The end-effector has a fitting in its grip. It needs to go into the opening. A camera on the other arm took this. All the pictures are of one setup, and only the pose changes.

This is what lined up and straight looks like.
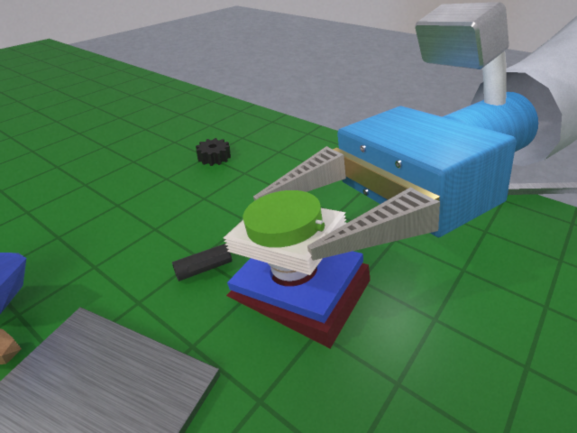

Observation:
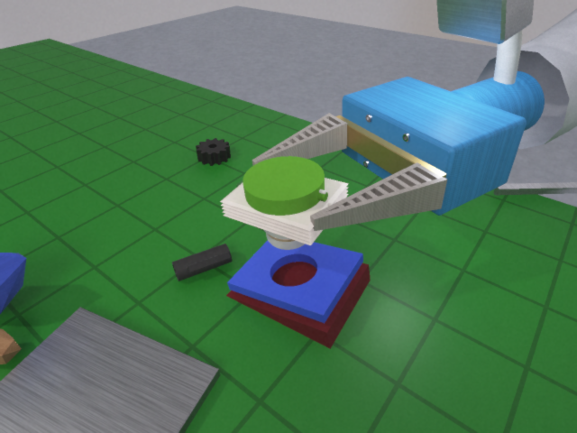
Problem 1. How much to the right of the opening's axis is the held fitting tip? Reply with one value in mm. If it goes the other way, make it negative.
2

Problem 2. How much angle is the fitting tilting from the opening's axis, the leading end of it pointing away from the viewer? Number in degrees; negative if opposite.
6
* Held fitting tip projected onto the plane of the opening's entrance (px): (294, 262)
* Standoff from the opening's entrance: 23 mm

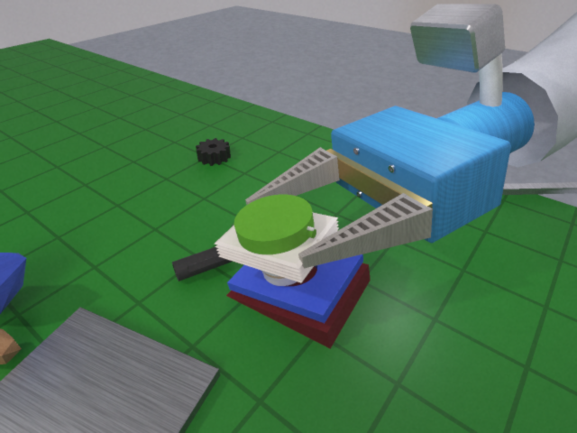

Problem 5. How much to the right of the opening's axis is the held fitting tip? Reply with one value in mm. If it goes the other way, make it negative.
-5

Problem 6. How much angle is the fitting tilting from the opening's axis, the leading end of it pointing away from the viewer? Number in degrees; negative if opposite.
2
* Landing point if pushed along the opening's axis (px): (285, 273)
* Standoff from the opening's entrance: 2 mm

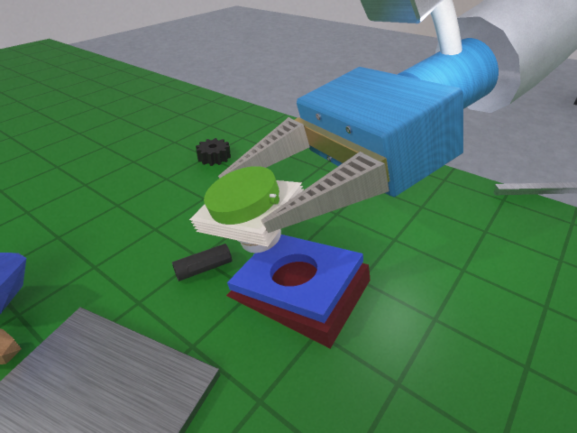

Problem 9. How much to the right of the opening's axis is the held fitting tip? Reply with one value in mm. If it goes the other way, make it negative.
-16

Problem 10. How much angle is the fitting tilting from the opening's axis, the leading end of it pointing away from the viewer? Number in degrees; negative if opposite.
4
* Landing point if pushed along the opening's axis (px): (265, 253)
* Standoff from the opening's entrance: 13 mm

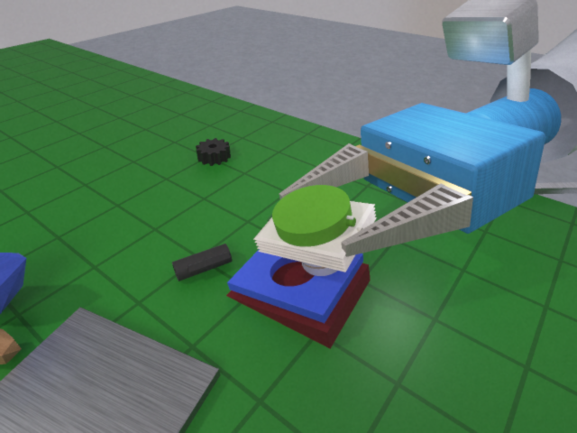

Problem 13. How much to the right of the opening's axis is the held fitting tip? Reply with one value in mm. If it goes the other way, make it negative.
20

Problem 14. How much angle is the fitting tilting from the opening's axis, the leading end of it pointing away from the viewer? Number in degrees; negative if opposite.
3
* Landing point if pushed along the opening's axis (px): (324, 263)
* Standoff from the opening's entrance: 2 mm

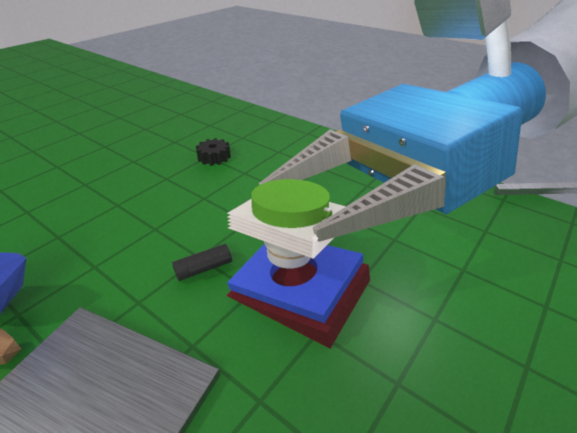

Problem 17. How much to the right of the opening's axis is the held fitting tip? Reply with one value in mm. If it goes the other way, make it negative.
-1

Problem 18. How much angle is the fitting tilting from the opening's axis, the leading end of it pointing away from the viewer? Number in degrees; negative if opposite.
-4
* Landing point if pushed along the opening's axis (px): (291, 267)
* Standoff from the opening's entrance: 10 mm

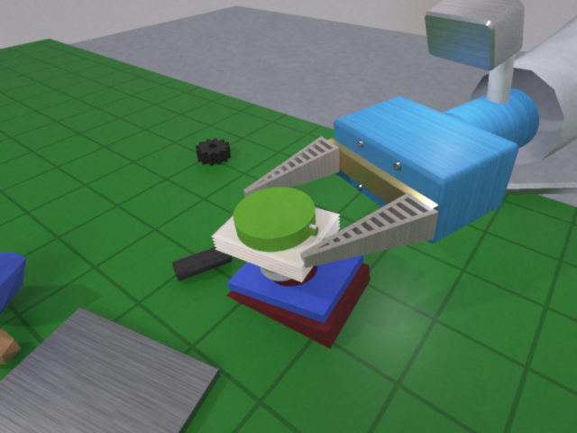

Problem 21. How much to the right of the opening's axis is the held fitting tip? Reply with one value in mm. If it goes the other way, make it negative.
-6

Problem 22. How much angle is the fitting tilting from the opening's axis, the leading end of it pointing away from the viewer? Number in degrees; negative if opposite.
6
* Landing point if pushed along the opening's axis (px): (284, 275)
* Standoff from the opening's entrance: 9 mm
